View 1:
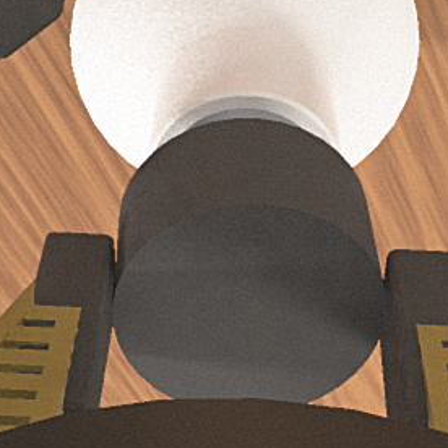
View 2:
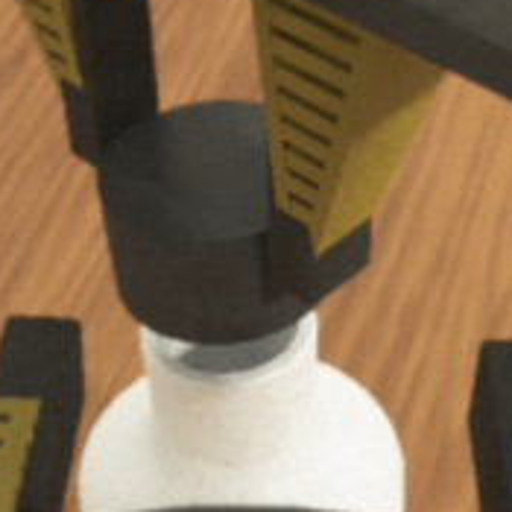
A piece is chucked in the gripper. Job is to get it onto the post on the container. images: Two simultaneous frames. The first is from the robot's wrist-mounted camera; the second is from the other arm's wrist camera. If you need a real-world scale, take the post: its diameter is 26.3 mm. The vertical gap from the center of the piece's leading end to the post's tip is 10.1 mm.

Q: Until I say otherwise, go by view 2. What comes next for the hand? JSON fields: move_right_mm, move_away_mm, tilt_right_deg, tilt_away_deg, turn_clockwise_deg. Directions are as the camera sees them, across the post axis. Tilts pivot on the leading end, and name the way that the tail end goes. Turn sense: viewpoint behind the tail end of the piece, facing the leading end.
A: {"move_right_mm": -0.3, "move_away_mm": -0.1, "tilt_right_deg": 2, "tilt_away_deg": -1, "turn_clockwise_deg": 0}
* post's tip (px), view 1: (244, 177)
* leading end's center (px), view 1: (243, 224)
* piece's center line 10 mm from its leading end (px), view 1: (246, 272)
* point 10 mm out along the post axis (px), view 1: (244, 221)
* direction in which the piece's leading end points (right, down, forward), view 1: [-0.02, -0.61, 0.79]
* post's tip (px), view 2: (227, 321)
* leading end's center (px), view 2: (225, 270)
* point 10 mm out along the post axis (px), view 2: (223, 272)
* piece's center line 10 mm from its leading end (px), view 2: (218, 216)
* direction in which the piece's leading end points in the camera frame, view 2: [0.08, 0.71, 0.70]
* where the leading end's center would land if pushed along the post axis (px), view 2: (229, 321)
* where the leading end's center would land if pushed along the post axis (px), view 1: (243, 179)
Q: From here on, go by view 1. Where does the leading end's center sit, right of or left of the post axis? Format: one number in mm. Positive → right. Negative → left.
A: -0.1
